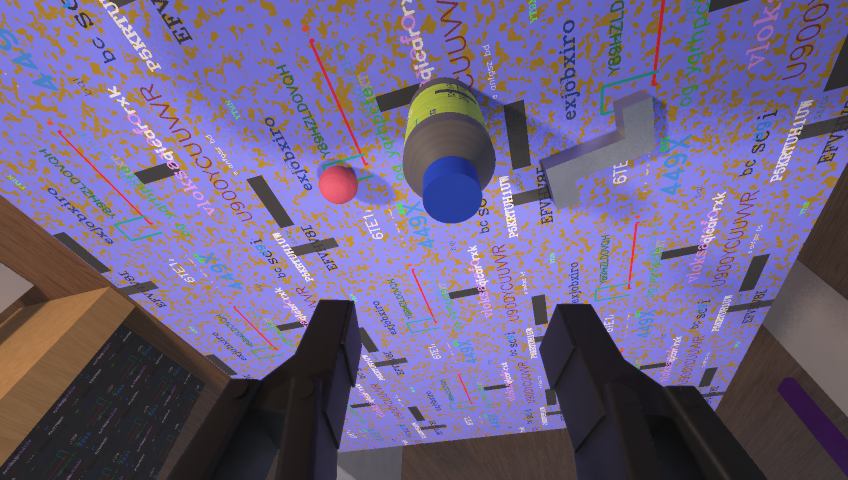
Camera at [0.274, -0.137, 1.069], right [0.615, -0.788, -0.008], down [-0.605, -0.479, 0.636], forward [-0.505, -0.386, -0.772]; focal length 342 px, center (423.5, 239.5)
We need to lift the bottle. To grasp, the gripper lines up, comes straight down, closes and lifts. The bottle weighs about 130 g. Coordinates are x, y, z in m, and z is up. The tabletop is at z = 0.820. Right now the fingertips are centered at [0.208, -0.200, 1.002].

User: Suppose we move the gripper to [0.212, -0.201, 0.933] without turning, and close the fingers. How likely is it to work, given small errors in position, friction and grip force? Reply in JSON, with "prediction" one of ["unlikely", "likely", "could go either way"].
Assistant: {"prediction": "could go either way"}

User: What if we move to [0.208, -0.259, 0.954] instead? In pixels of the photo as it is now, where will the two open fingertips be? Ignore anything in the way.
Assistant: [477, 290] and [598, 292]

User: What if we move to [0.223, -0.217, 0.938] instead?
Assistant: [428, 208] and [559, 210]
